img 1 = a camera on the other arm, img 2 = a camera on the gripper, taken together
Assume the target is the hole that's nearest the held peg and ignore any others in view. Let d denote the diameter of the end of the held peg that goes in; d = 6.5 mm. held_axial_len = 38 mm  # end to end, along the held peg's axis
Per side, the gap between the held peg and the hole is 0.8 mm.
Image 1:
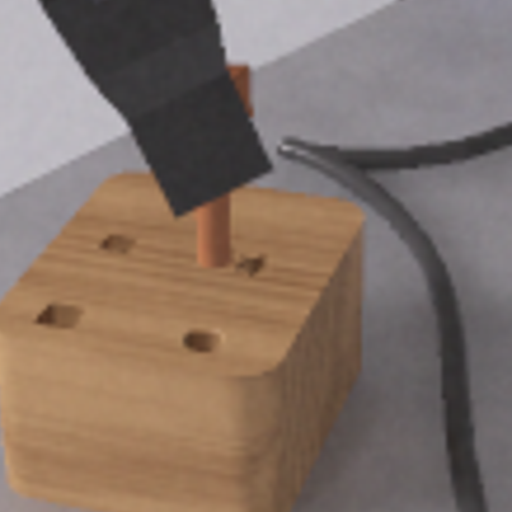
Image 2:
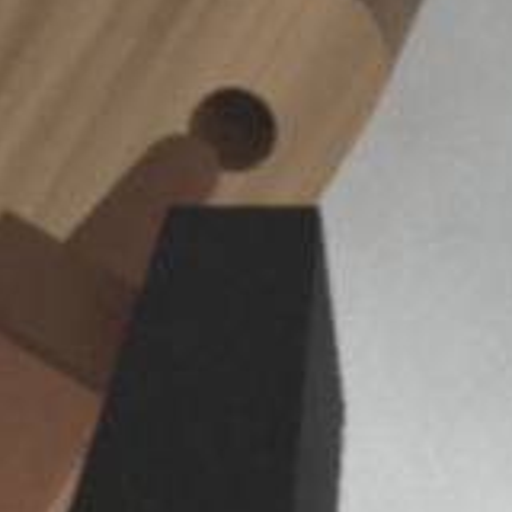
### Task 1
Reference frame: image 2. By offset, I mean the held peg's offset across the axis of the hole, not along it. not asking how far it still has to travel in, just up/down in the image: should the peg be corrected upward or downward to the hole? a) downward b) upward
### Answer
a
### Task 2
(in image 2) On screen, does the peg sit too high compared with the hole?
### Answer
Yes
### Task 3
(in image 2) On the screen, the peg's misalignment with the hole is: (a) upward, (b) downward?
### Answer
(a) upward
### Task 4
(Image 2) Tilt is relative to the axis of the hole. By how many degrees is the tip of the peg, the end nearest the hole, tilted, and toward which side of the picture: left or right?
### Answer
3° to the right
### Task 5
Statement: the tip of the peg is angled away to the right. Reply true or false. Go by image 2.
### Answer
true
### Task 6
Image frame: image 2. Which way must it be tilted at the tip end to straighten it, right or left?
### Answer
left
